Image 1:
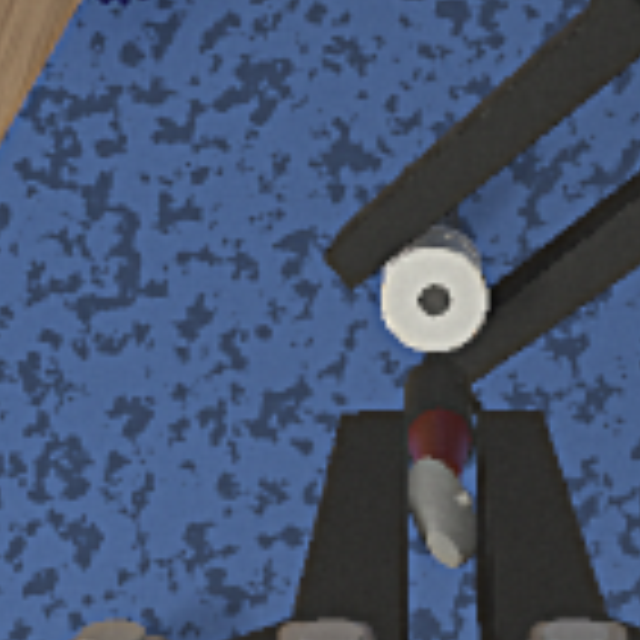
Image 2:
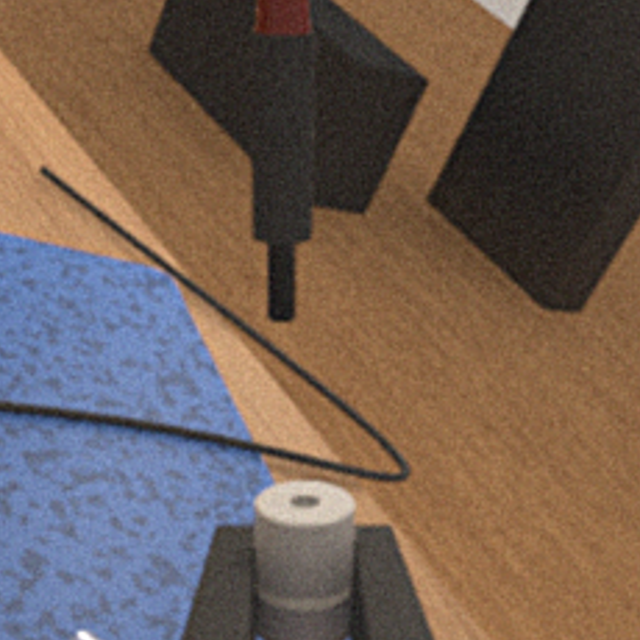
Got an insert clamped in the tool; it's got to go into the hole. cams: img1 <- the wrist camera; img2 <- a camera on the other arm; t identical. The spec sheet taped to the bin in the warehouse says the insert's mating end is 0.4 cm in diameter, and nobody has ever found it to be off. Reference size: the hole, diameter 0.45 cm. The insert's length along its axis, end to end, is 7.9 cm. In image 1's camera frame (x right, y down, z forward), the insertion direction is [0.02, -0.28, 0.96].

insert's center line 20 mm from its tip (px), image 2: [282, 170]
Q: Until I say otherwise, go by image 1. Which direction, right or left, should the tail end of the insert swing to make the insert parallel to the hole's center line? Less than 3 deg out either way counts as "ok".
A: ok
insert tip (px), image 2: [281, 318]
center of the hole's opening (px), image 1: [434, 300]
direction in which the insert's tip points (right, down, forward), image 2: [-0.01, 0.86, 0.50]
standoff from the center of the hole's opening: 26.9 mm
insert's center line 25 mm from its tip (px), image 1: [438, 415]
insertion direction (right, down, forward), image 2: [0.00, 0.87, 0.50]
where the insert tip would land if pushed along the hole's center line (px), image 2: [282, 493]
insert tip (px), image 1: [436, 371]
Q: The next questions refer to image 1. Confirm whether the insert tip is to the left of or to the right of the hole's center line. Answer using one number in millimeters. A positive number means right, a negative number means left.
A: 0.1
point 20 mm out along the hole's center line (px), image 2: [305, 373]
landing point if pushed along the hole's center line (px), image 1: [435, 331]
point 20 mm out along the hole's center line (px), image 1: [435, 327]
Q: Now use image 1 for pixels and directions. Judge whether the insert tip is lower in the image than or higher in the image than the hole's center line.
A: lower
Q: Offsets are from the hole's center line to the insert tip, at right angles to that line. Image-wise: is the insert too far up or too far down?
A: Too far down
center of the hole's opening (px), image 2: [304, 501]
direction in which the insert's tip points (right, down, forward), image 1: [0.02, -0.27, 0.96]
